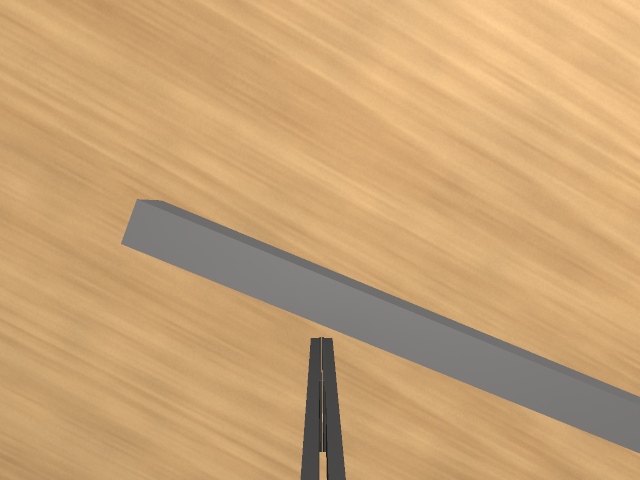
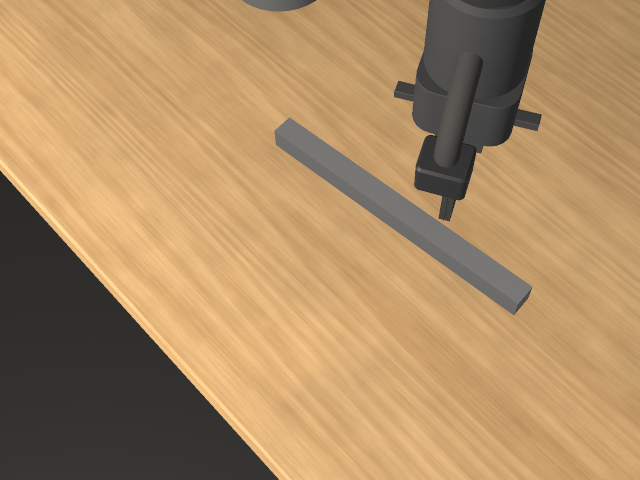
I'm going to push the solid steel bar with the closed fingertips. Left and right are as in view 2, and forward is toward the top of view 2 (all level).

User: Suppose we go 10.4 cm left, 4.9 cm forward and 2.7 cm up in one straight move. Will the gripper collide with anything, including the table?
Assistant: Yes
